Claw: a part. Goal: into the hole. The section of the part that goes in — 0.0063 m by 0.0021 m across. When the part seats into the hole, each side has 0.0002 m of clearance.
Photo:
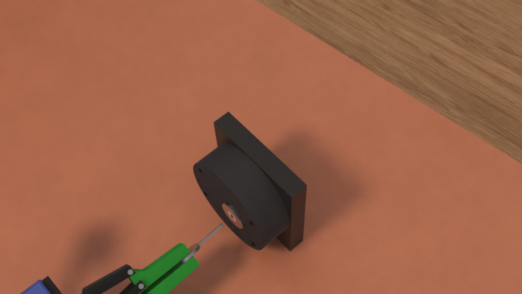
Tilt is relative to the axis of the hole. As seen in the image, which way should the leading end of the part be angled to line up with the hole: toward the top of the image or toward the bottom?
bottom

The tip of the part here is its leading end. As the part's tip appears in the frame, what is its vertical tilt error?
Tip tilted up

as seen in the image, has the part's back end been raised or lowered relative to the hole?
it's been lowered.
